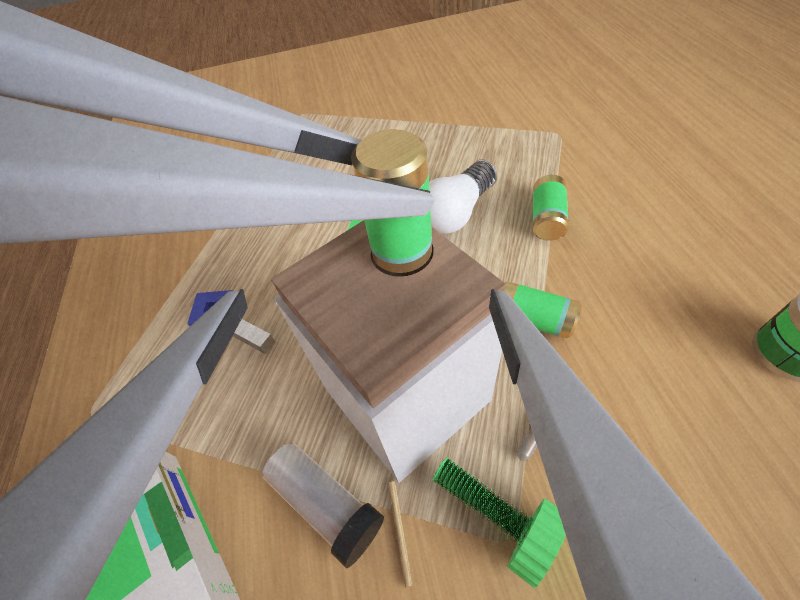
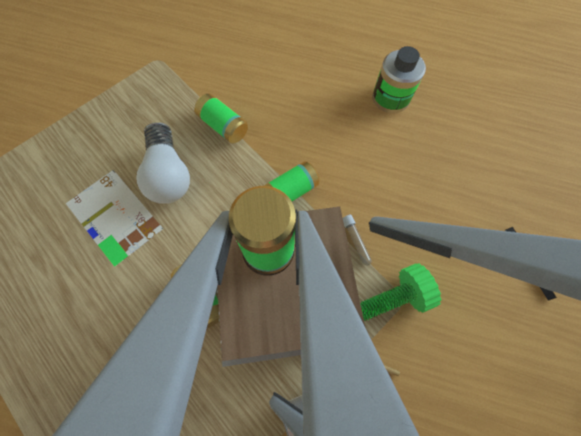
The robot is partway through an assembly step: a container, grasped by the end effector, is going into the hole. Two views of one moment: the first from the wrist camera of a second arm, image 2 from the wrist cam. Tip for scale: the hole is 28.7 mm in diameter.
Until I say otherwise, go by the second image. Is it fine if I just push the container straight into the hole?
Yes. It's lined up and straight, so slide it straight in.
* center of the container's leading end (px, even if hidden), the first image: [402, 252]
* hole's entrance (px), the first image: [401, 251]
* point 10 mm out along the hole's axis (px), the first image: [399, 236]
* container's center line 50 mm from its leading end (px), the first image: [389, 158]
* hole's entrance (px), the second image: [268, 249]
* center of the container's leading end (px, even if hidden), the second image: [269, 249]
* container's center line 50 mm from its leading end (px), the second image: [262, 217]
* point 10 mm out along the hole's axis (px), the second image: [267, 244]
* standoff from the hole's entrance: 0.1 mm
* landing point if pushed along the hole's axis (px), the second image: [269, 250]
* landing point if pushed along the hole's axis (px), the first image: [402, 252]
